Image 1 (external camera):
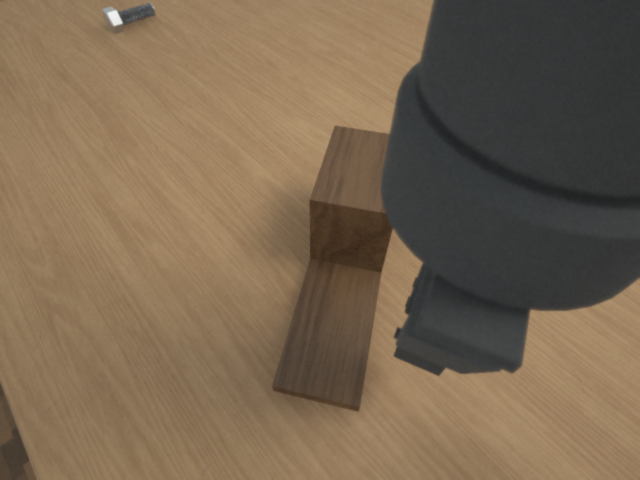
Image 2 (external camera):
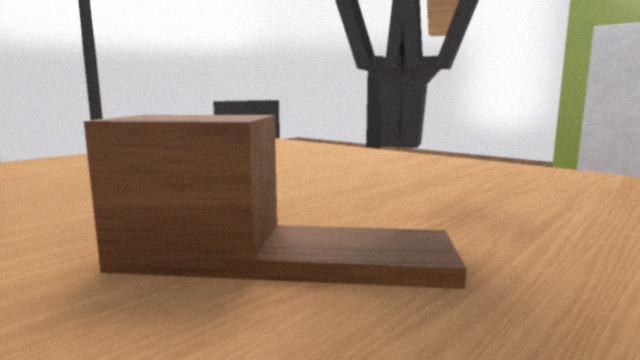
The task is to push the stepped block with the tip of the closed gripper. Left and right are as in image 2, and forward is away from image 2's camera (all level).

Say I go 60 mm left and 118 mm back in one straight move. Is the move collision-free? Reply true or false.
true
